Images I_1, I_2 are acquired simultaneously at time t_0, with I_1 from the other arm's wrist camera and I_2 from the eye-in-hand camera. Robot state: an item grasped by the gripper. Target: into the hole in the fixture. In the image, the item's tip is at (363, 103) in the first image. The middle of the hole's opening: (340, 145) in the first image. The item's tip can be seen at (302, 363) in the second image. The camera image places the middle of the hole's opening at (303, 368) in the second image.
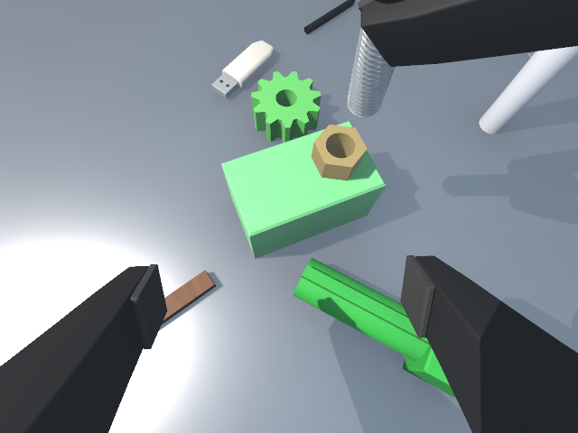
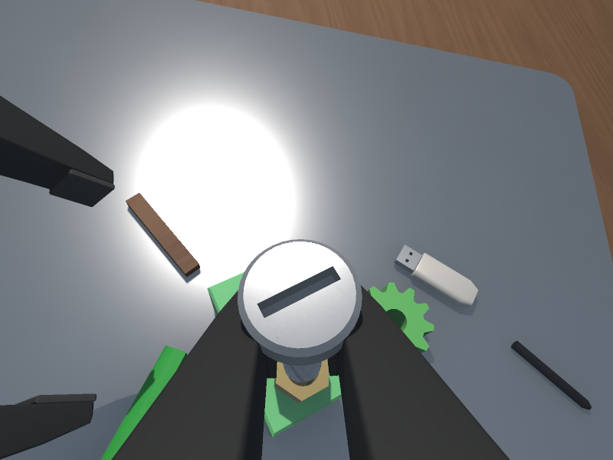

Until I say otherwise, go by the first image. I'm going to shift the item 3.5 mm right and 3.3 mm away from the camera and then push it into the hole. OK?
Not yet. That move goes the wrong way. Swing the item's top 2 deg right and 8 deg away from the camera, pivoting on its tip. Shift the item 3.5 mm left and 3.3 mm away from the camera. Then slide it straight in.
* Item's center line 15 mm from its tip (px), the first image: (371, 74)
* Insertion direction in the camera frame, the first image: [-0.03, 0.36, 0.93]
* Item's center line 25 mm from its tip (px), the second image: (301, 342)
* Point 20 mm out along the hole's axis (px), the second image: (309, 360)
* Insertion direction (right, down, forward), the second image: [-0.12, 0.44, 0.89]
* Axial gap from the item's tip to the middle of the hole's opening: 32.7 mm
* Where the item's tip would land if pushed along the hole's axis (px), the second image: (292, 375)
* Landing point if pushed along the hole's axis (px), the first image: (346, 153)
